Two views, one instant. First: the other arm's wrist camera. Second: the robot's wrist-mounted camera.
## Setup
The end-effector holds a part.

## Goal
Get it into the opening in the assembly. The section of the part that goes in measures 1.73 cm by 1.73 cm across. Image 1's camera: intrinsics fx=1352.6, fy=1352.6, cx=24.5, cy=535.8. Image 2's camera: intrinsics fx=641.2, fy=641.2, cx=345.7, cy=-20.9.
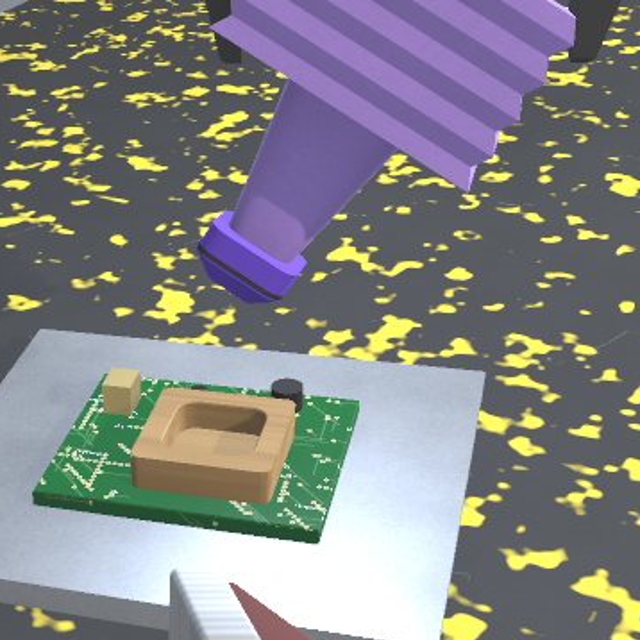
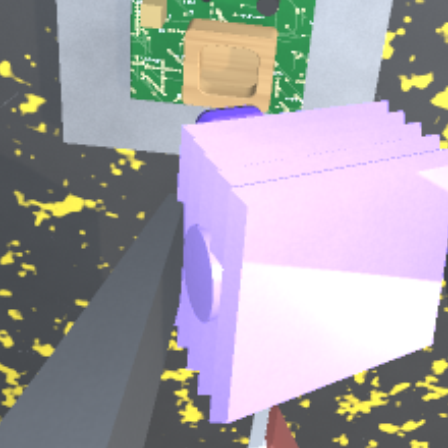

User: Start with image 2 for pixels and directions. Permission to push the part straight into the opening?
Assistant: Not yet. Tilt the part's tail end 26.3 degrees left and 18.9 degrees away from the camera, pivoting on its tip. Roll it 2.5 degrees counterclockwise, as seen from its tail end. Move the part 2.8 mm left and 1.4 mm away from the camera. Then push it straight in.
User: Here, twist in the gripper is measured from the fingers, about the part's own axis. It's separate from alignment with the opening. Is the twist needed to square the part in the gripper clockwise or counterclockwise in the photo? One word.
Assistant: counterclockwise
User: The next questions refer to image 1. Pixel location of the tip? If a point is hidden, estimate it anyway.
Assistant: (232, 285)
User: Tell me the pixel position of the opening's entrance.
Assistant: (214, 427)
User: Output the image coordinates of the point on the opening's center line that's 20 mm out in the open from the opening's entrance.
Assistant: (215, 334)
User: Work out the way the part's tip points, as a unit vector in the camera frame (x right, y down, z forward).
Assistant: [-0.46, 0.74, 0.49]
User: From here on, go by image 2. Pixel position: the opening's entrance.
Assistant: (228, 72)
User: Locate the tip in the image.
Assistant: (221, 132)
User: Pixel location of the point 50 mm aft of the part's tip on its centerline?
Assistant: (312, 238)
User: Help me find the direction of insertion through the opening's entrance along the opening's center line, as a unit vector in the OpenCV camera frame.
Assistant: [-0.01, -0.41, 0.91]
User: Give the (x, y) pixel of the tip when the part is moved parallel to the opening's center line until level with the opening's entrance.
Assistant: (238, 71)
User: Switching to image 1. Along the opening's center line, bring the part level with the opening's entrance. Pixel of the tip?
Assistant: (230, 427)
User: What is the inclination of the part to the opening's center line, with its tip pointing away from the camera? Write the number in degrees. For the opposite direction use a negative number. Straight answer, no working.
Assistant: -6.9
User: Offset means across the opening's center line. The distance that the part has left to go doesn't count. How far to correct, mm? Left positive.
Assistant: 3.1 mm
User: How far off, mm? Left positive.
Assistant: -3.1 mm
